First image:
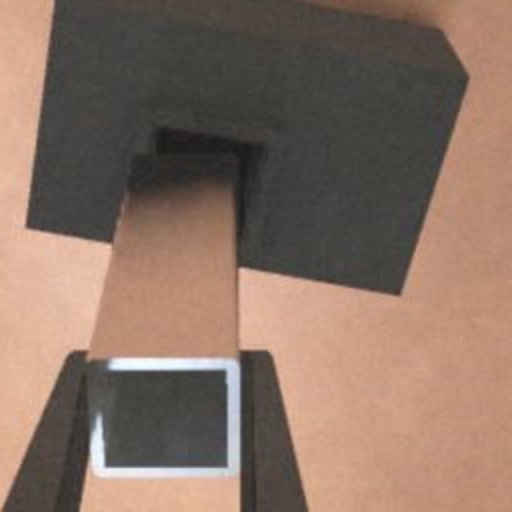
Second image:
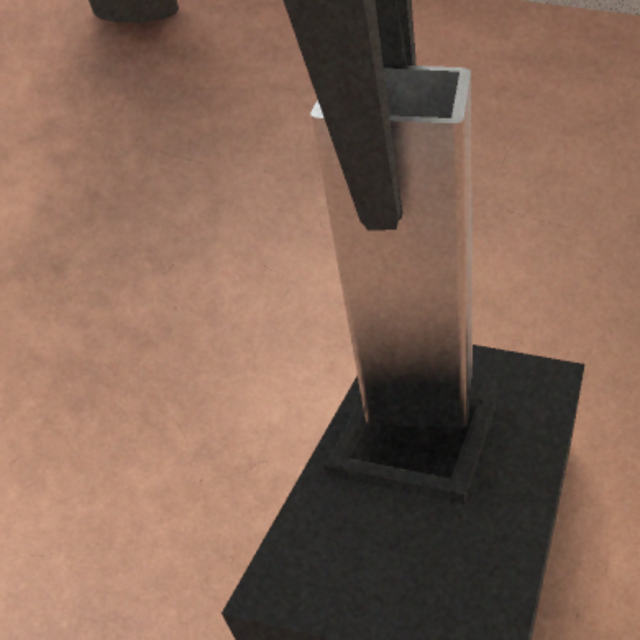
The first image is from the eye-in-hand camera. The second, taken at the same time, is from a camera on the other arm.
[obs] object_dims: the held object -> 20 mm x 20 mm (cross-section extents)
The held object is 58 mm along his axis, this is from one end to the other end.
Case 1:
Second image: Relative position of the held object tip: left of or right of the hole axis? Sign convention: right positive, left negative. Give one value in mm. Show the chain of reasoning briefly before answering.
Leading end at (421, 390), hole at (415, 427)
Gap along the axis ≈ 8.6 mm
Pushed straight in, it lands at (423, 419)
Its miss has a component of 8.0 px right
Scale that way ≈ 4.75 px/mm
Offset = 8.0 / 4.75 = 1.7 mm
=> 1.7

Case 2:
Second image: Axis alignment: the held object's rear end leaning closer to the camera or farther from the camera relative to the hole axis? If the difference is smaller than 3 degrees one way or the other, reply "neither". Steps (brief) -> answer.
Leading end at (421, 390)
50 mm back along its center line: (400, 148)
If it were straight, that would be at (406, 145)
The difference has a component of 2.5 px closer to the camera
At about 2.87 px/mm, that's 2.5 / 2.87 = 0.9 mm
Its rear end leans asin(0.9 / 50) = 1° that way, so its leading end points farther from the camera
=> neither

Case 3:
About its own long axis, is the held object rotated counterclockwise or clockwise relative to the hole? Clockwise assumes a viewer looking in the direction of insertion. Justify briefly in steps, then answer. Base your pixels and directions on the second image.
Across its leading end, its midline runs from (372, 388) to (470, 392)
Matched to the hole, that would run from (374, 382) to (468, 398)
So it's rolled about 11° counterclockwise
=> counterclockwise

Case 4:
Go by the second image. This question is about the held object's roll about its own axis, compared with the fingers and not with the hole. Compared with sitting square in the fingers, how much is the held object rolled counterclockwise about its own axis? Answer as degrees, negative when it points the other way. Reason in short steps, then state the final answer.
Across its leading end, its midline runs from (372, 388) to (470, 392)
Square in the fingers, that would run from (372, 388) to (470, 392)
So it's rolled about 0°
=> 0
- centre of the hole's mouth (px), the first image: (201, 185)
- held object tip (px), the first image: (186, 200)
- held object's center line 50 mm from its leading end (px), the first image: (168, 377)
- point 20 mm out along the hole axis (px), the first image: (195, 237)
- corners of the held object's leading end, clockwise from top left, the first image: (131, 153), (238, 153), (238, 245), (136, 245)
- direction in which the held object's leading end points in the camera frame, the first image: [0.00, -0.39, 0.92]
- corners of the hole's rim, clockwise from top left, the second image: (384, 385), (476, 403), (450, 474), (349, 454)
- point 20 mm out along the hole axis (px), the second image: (410, 354)
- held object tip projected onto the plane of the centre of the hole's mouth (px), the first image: (189, 179)
